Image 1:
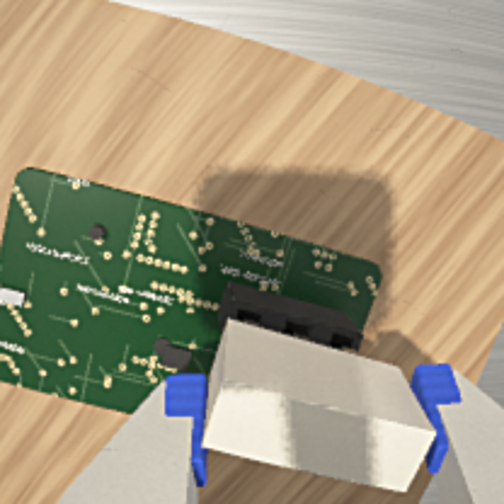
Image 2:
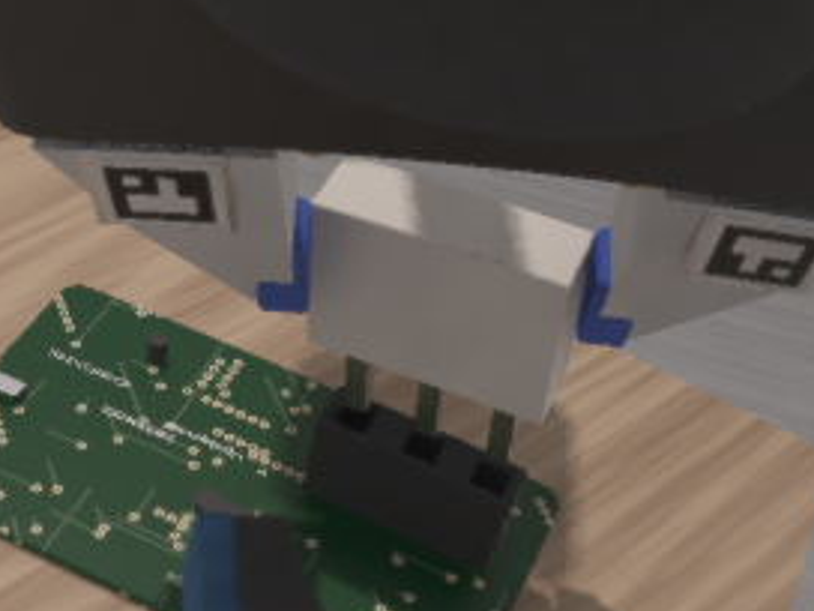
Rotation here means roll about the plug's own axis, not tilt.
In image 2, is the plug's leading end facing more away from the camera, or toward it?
Away

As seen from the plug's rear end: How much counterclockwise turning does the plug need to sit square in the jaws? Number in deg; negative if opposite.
19.2

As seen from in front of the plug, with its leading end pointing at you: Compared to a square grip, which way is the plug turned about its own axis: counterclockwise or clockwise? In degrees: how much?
19.2° counterclockwise

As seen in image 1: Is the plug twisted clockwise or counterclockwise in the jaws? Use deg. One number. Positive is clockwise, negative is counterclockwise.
19.2
